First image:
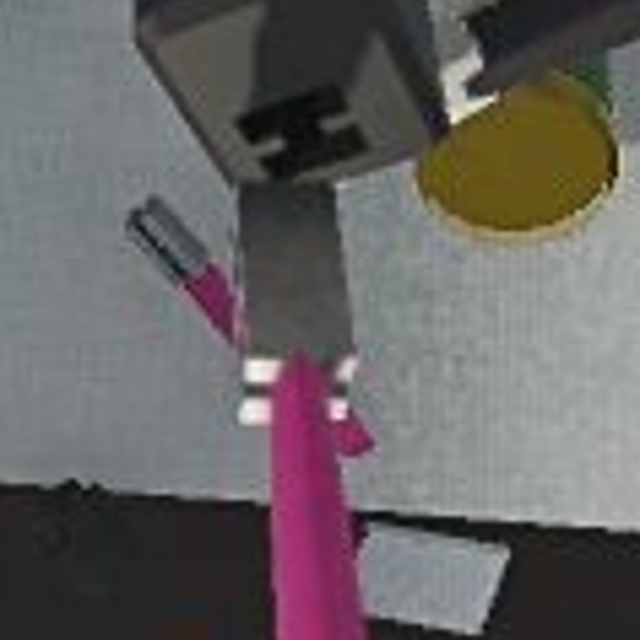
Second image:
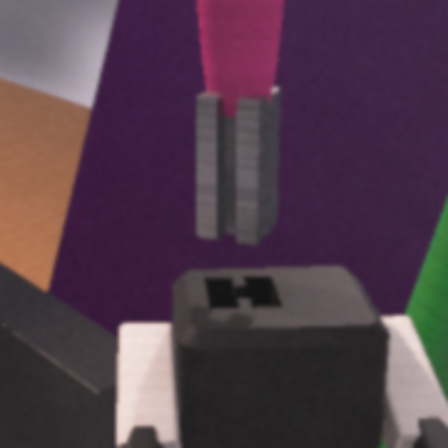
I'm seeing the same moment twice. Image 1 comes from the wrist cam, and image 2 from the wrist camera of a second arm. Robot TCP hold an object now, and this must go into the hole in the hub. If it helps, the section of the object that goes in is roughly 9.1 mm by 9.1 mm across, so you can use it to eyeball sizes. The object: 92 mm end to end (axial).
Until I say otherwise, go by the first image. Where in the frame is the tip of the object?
[279, 212]

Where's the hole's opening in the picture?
[302, 134]

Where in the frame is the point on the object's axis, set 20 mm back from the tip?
[296, 382]

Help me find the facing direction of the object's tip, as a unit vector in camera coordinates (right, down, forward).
[-0.02, -0.81, 0.58]

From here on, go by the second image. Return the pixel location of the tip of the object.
[237, 230]

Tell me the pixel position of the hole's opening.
[241, 291]

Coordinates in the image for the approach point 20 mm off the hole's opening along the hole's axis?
[243, 161]

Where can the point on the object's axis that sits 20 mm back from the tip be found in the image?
[238, 98]

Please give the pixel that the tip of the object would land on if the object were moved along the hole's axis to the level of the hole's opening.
[237, 282]

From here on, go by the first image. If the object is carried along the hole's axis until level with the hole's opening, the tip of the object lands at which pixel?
[273, 147]

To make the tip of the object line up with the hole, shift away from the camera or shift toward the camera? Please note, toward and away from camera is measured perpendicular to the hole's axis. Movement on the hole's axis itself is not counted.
toward

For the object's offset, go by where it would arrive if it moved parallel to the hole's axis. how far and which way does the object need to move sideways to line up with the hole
2.9 mm right

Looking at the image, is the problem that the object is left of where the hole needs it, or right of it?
It's left of it.

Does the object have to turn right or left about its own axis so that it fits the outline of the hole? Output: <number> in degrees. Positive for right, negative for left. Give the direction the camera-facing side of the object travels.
-27

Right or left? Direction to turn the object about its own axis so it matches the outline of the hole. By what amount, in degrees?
27 deg left

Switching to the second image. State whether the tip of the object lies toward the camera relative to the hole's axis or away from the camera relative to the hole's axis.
away

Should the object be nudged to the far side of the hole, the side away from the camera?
No
